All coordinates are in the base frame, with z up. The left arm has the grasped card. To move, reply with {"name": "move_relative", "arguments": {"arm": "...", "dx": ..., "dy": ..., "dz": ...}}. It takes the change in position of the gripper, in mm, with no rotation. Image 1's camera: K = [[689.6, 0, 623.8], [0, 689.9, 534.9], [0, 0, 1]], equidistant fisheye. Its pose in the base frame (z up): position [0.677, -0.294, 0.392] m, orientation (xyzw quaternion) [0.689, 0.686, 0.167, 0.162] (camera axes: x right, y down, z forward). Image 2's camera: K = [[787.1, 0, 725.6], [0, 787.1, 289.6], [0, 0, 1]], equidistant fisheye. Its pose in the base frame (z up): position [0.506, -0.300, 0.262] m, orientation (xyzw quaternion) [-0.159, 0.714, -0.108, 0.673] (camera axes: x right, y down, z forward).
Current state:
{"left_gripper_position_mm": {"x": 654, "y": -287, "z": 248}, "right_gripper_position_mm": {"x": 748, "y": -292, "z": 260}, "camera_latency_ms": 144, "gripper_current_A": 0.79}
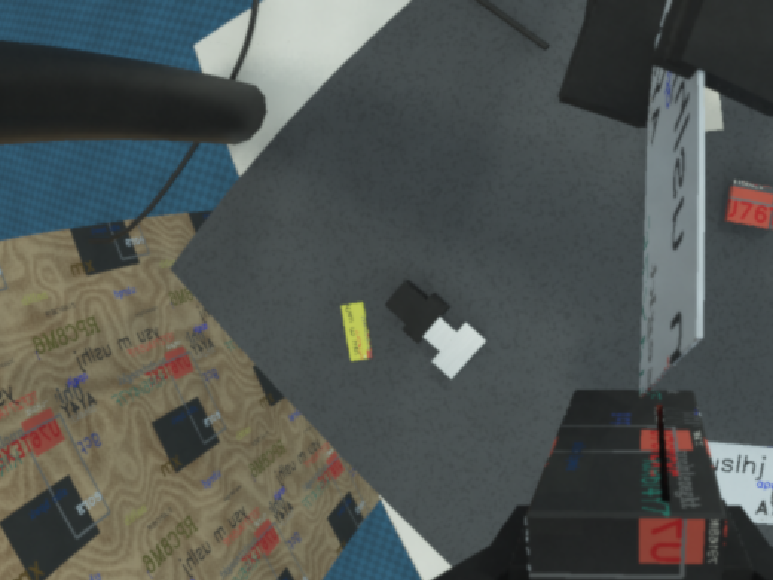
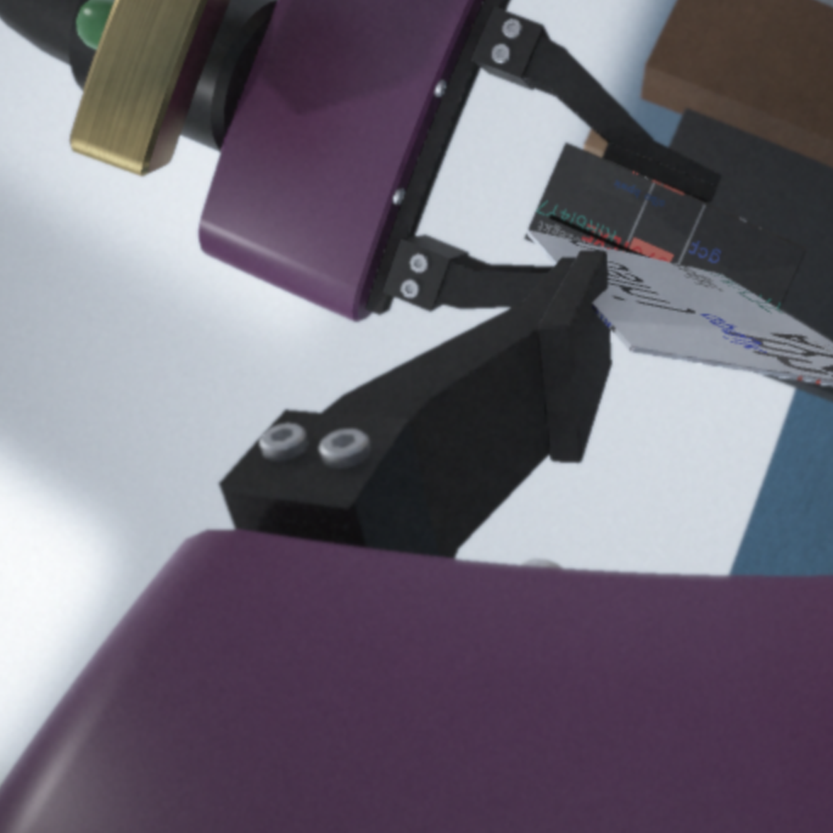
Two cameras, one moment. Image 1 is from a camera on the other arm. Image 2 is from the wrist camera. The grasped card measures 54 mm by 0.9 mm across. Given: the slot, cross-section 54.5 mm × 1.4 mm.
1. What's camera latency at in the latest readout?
144 ms
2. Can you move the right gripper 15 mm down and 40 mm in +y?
{"name": "move_relative", "arguments": {"arm": "right", "dx": 0, "dy": 40, "dz": -15}}
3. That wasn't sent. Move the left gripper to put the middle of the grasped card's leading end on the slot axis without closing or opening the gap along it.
{"name": "move_relative", "arguments": {"arm": "left", "dx": 0, "dy": 0, "dz": -3}}
